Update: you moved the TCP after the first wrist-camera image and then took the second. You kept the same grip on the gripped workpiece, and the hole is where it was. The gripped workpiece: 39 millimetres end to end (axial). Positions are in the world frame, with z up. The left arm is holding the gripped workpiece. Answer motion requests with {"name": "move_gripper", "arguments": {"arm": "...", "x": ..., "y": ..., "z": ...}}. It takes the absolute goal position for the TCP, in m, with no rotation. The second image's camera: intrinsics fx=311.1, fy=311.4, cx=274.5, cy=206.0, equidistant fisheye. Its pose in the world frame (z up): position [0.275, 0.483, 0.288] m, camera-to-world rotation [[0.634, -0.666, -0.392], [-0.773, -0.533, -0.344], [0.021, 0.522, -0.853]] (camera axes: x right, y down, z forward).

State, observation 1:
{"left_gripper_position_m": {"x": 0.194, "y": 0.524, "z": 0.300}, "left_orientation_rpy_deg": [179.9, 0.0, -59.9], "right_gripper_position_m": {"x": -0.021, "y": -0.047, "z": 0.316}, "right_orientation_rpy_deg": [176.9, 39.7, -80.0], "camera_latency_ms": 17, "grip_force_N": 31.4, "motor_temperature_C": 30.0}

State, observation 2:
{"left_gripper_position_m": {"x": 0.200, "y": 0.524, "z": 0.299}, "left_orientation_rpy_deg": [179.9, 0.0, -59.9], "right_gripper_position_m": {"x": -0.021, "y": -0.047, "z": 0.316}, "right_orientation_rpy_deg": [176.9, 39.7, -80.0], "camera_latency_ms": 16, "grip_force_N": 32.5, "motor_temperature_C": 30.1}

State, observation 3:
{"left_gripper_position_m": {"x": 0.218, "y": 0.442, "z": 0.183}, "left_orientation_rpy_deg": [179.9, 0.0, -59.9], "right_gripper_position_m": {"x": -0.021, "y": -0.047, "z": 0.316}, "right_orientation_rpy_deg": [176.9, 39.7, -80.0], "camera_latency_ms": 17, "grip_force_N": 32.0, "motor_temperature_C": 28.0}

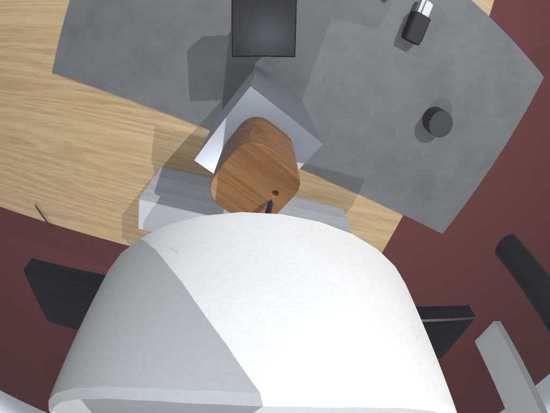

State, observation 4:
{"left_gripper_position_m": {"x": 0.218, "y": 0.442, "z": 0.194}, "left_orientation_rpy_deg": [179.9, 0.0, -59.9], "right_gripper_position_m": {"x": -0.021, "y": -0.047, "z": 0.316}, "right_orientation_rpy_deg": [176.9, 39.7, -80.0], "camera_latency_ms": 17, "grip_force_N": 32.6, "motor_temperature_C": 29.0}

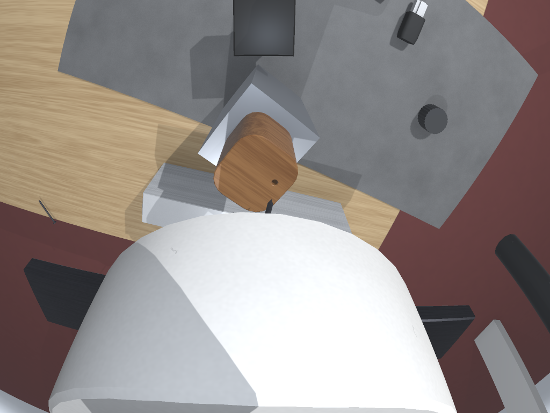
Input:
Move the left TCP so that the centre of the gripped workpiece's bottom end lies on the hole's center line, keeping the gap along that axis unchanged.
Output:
{"name": "move_gripper", "arguments": {"arm": "left", "x": 0.221, "y": 0.442, "z": 0.194}}
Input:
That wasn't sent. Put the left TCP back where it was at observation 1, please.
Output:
{"name": "move_gripper", "arguments": {"arm": "left", "x": 0.194, "y": 0.524, "z": 0.300}}
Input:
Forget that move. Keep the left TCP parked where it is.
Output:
{"name": "move_gripper", "arguments": {"arm": "left", "x": 0.218, "y": 0.442, "z": 0.194}}
